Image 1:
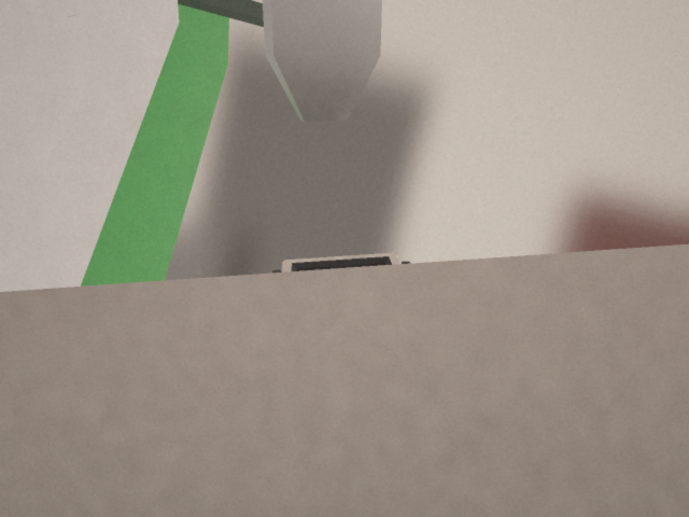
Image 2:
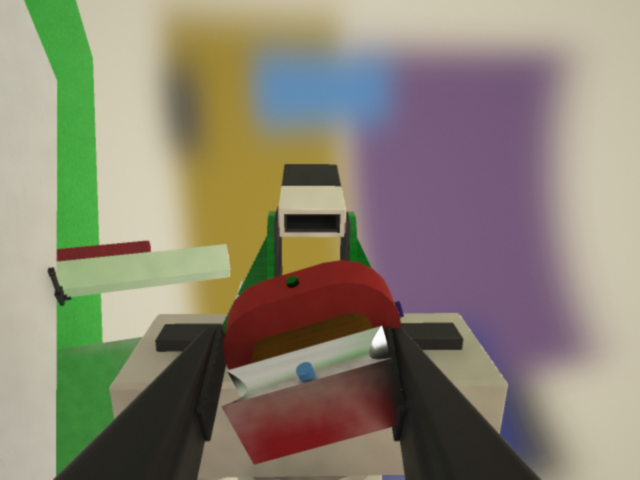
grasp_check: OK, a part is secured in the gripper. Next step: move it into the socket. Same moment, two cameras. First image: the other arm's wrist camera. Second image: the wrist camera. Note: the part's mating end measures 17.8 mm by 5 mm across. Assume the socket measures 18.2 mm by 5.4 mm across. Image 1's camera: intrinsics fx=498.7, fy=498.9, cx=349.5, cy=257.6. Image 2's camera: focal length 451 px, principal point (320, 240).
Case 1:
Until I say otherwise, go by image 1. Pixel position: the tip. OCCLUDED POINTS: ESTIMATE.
(324, 119)

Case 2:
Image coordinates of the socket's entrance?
(342, 267)

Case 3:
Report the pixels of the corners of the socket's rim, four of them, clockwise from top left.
(296, 264), (384, 258), (389, 270), (296, 276)

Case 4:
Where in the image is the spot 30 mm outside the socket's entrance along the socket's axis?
(335, 112)

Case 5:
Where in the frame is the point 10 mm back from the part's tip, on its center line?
(323, 55)

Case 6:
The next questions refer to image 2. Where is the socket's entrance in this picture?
(312, 223)

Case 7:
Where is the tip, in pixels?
(306, 274)

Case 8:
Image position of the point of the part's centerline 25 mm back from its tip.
(310, 323)

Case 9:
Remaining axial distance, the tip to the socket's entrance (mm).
29.4 mm

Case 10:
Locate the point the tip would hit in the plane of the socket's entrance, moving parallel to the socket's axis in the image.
(306, 231)

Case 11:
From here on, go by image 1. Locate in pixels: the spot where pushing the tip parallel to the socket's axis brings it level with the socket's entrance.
(332, 275)

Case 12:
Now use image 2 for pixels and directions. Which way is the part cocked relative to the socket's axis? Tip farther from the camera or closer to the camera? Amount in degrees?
1° farther

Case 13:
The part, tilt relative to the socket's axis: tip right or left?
left

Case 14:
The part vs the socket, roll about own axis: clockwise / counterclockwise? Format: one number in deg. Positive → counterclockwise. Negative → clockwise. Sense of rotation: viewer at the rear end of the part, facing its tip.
18

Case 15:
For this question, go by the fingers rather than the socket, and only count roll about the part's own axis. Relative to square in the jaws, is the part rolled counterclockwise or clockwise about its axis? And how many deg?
17° counterclockwise

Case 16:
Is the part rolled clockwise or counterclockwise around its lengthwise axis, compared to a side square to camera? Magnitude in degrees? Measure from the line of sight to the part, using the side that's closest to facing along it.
13° counterclockwise

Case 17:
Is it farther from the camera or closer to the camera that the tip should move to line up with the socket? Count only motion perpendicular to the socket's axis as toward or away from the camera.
closer
